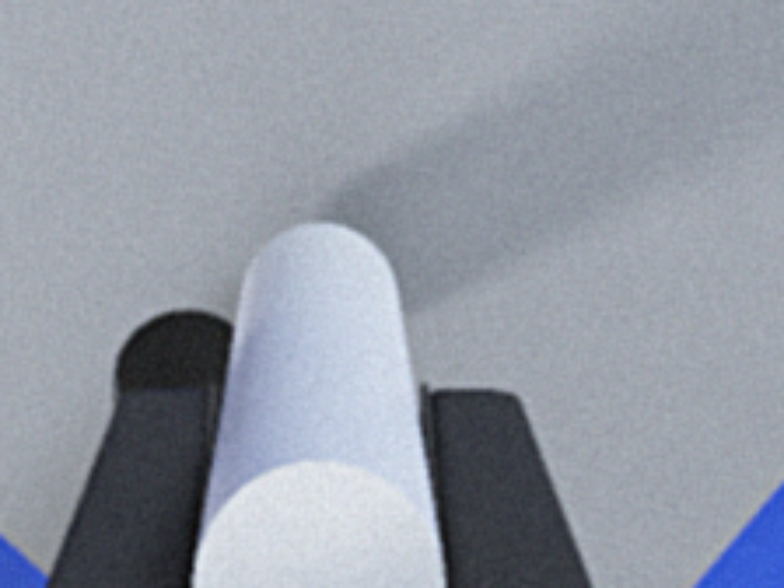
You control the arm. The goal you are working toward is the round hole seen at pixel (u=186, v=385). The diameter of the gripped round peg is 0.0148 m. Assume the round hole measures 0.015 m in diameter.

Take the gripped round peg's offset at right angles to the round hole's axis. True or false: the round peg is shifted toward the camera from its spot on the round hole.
True
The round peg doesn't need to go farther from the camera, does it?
Yes, it does.
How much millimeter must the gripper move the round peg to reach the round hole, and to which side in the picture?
11.7 mm to the left
